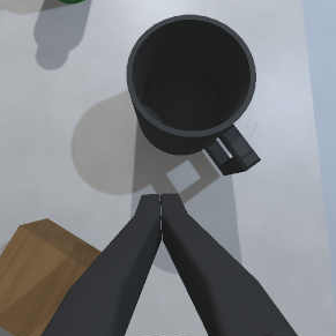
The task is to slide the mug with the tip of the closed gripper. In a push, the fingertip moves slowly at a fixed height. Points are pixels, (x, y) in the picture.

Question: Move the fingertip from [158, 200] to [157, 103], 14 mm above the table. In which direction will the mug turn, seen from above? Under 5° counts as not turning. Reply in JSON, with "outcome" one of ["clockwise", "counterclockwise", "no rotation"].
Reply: {"outcome": "clockwise"}
